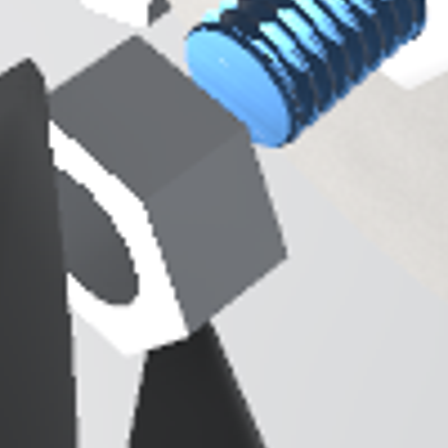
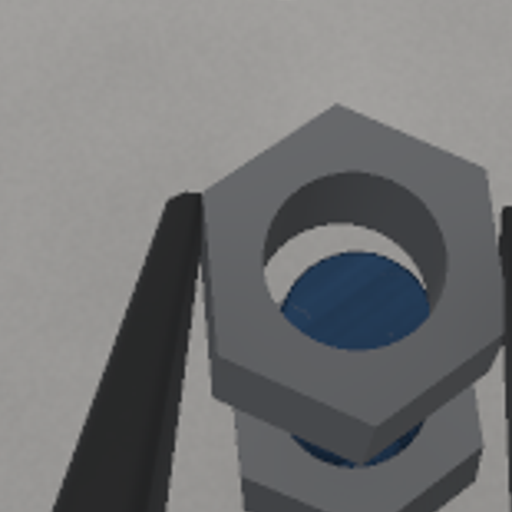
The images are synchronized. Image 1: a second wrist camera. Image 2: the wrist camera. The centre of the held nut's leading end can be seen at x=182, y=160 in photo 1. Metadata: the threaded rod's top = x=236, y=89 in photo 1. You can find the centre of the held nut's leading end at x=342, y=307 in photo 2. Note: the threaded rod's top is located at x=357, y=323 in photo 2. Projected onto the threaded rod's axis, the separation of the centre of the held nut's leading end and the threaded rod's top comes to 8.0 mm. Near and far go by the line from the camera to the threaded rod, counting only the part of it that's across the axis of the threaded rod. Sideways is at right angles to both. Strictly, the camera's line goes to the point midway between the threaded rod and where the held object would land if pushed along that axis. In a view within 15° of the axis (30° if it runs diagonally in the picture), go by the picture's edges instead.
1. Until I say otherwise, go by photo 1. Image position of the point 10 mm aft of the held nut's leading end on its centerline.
x=82, y=233
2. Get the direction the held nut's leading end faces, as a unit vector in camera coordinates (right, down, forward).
[0.73, -0.49, 0.48]
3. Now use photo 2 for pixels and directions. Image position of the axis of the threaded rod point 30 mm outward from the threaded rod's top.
x=366, y=154
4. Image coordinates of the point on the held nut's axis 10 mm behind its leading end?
x=355, y=260
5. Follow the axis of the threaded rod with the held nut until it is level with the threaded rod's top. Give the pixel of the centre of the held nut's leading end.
x=340, y=346
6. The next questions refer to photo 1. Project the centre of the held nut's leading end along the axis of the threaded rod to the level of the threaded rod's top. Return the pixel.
x=256, y=99
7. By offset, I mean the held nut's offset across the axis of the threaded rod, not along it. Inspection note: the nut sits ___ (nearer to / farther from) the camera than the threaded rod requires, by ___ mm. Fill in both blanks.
Nearer to, 1 mm
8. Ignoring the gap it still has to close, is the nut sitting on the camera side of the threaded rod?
Yes
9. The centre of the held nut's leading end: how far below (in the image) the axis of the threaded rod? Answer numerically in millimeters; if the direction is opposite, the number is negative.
2
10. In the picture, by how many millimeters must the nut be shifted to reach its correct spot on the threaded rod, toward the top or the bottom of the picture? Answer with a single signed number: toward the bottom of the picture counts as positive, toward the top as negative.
-2 mm
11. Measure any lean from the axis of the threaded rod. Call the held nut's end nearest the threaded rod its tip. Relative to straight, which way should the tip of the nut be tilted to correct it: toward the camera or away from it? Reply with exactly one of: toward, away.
toward
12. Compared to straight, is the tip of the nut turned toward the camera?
No
